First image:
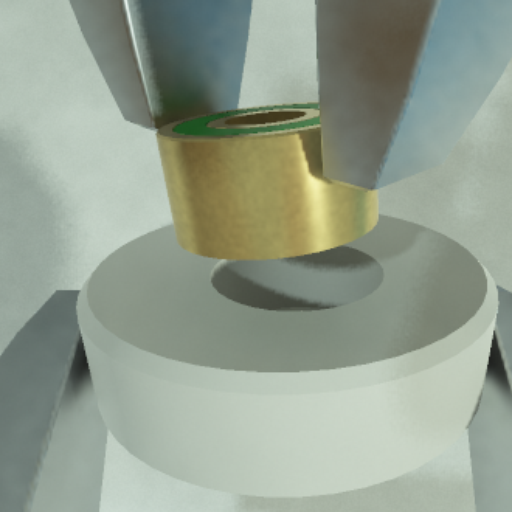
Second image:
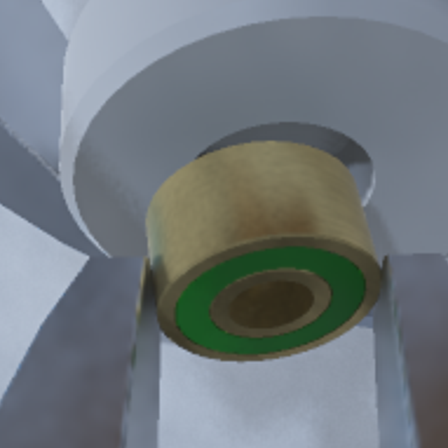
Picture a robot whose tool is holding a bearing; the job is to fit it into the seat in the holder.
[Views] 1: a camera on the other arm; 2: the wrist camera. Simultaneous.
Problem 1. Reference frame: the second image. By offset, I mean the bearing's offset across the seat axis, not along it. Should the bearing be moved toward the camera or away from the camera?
away from the camera

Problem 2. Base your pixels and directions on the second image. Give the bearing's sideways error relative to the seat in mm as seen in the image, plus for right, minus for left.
-4 mm

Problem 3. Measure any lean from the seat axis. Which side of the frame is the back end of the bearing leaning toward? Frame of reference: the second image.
Right
